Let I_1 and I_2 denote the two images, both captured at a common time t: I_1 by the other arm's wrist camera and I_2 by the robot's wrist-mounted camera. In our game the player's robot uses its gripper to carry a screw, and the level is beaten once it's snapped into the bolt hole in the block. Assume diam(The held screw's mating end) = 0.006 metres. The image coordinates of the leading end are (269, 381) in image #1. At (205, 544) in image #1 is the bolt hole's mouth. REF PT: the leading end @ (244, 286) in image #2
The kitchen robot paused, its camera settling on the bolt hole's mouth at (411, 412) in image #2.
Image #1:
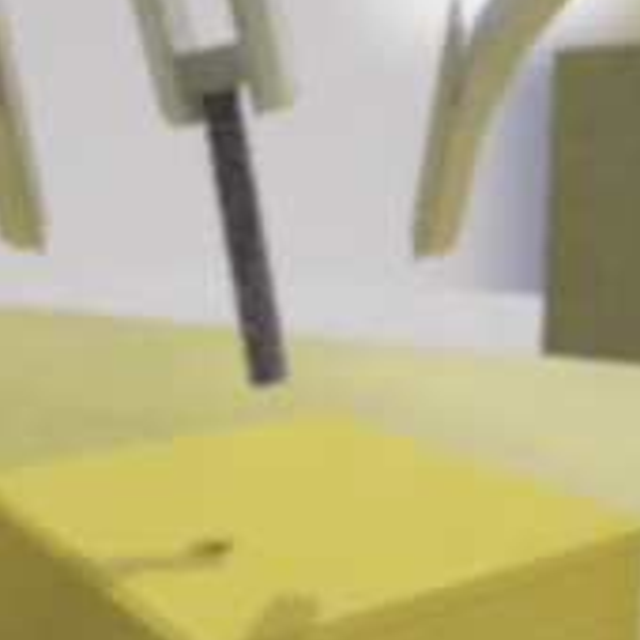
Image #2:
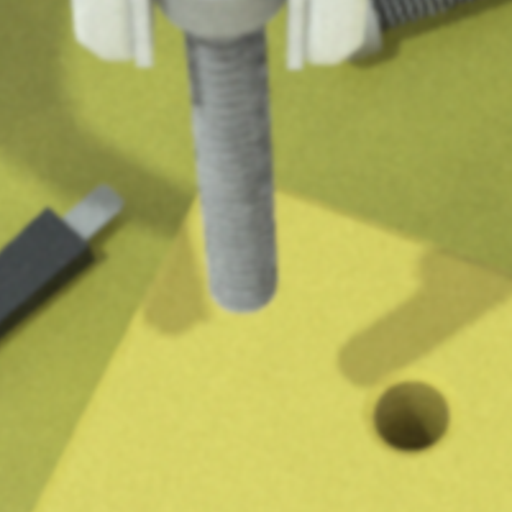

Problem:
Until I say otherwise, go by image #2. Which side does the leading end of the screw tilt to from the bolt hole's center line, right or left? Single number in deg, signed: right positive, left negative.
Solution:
-4.8
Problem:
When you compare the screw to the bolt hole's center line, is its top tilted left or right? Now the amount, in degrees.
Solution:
4.8° right
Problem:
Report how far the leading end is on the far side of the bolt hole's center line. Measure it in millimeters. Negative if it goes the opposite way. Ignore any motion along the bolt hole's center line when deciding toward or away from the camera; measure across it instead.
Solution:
3.5
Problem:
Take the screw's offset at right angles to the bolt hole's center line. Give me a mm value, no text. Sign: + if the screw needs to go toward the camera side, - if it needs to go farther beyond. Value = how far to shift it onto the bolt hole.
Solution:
3.5
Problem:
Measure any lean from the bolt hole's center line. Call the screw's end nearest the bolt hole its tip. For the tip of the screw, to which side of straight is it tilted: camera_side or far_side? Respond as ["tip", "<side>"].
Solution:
["tip", "camera_side"]
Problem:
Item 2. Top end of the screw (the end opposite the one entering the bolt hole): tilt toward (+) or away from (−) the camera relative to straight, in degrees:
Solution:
-7.3°
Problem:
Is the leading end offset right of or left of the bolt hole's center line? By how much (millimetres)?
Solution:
13.1 mm left
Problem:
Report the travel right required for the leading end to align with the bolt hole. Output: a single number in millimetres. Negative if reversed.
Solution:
13.1
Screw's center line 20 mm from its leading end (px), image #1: (243, 229)
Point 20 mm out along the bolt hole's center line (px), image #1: (198, 412)
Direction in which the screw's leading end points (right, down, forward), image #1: [0.17, 0.90, 0.41]
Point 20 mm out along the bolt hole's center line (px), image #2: (405, 327)
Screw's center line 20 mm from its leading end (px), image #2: (233, 140)
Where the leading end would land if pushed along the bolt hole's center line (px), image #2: (273, 401)
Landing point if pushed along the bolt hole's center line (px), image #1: (276, 564)
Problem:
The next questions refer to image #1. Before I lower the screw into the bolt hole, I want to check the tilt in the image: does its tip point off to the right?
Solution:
Yes
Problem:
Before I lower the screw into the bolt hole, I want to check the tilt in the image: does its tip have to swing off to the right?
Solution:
No
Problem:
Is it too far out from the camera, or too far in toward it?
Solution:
Too far in toward the camera, 9.2 mm.
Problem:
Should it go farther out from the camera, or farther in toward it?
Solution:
Farther out from the camera, 9.2 mm.
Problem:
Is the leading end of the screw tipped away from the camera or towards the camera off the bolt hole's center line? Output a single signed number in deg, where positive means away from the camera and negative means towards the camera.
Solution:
4.2
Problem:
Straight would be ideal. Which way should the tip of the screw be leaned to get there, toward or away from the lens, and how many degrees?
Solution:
Toward the lens, 4.2°
